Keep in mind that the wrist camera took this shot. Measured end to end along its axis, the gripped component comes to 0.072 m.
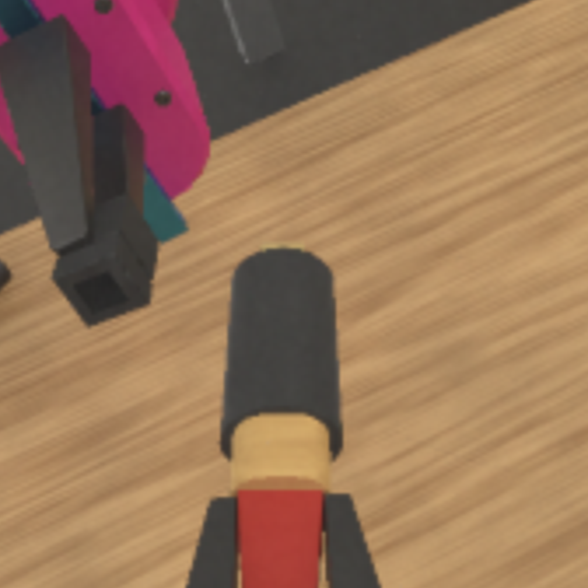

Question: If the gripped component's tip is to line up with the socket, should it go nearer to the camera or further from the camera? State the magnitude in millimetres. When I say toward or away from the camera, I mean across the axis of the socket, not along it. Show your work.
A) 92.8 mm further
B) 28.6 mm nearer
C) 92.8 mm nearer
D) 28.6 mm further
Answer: Tip at [283, 259], socket at [100, 292]
Gap along the axis ≈ 21.3 mm
Pushed straight in, it lands at [280, 192]
Its miss has a component of 117.4 px nearer to the camera
Scale that way ≈ 4.11 px/mm
Offset = 117.4 / 4.11 = 28.6 mm
Answer: D
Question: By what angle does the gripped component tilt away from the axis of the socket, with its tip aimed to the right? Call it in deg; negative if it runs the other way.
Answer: +1
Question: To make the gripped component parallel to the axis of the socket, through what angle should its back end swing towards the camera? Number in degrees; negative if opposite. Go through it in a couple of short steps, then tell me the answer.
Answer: If it were straight, the gripped component would be seen about 37° from end-on
It's seen about 40° from end-on
Its back end leans 40 - 37 = 3° further from the camera, so its tip points nearer to the camera
Answer: +3
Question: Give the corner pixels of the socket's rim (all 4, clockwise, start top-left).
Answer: [71, 285], [108, 270], [129, 300], [93, 314]
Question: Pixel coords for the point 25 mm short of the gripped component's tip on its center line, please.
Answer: [282, 366]
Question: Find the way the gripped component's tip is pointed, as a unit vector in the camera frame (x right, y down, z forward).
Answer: [-0.01, -0.56, 0.83]
